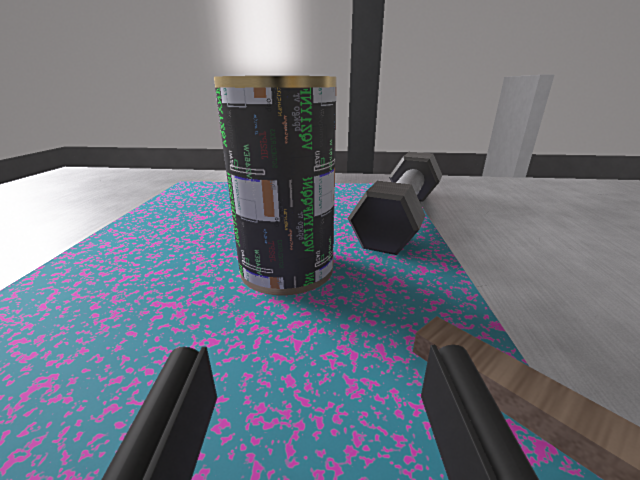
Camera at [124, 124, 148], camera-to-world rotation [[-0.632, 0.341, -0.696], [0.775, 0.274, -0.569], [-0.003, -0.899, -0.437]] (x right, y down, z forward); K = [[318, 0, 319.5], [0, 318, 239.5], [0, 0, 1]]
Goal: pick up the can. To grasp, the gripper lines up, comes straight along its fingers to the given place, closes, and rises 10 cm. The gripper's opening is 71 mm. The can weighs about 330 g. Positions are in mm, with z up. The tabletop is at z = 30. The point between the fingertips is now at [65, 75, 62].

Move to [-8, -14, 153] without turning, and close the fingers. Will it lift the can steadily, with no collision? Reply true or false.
true

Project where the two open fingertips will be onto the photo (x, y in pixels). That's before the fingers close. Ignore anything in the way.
[208, 75] and [343, 75]

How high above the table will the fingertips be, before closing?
123 mm
